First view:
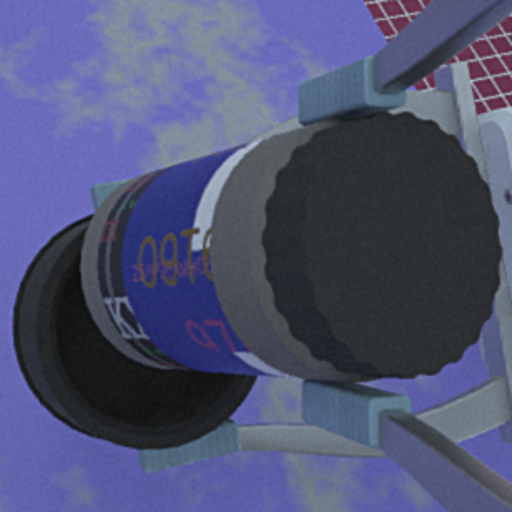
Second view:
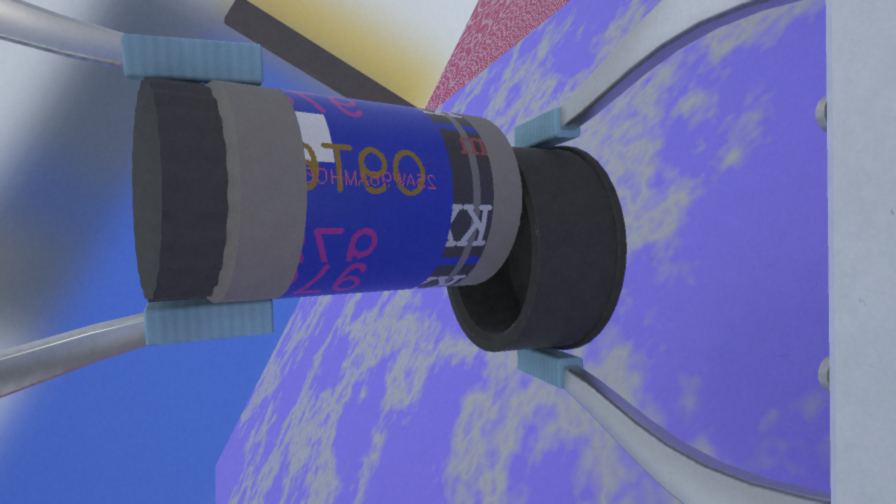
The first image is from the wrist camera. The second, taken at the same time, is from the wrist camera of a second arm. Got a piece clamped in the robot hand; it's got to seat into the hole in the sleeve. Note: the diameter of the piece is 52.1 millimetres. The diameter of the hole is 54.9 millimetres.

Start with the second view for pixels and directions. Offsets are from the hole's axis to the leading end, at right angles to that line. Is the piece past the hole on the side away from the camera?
No

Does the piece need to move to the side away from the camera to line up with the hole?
Yes

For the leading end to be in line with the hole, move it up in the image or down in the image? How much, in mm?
down, 15 mm

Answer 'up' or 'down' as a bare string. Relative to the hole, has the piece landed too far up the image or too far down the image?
up

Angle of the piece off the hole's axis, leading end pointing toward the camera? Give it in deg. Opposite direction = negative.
-11
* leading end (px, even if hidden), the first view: [167, 269]
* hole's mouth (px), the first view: [157, 326]
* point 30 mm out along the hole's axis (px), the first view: [195, 329]
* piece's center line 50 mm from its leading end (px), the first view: [278, 257]
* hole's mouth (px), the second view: [482, 249]
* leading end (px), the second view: [470, 201]
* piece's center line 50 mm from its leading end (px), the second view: [318, 196]
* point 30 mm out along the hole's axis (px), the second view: [394, 250]
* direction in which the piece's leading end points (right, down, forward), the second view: [0.83, -0.03, 0.56]
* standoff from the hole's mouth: 6 mm
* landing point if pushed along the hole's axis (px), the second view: [487, 202]
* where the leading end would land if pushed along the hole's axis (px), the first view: [160, 269]
